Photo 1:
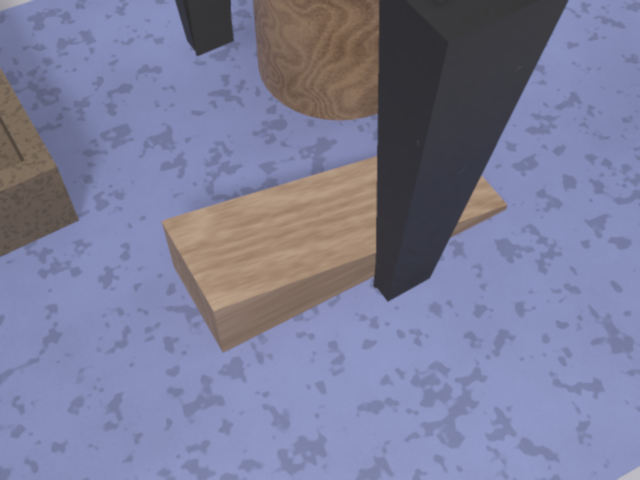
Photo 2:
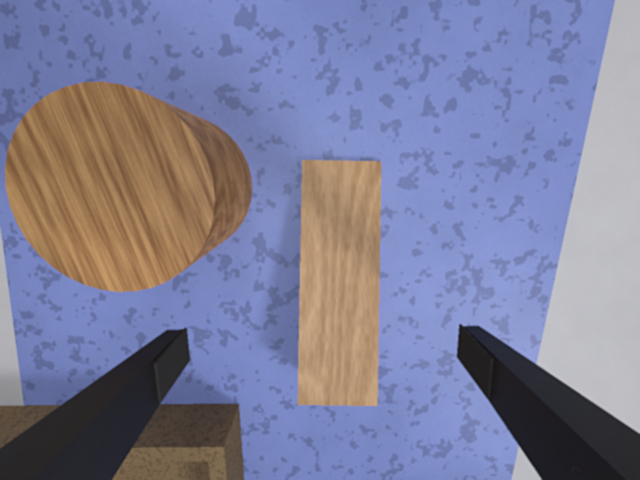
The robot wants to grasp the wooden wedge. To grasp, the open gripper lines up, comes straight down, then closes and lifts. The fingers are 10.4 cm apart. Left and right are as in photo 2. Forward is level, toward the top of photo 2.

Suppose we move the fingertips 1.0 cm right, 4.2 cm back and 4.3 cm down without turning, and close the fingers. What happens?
It's held firmly, and lifts cleanly.

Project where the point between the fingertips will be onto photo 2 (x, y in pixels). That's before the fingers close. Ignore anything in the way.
[340, 373]
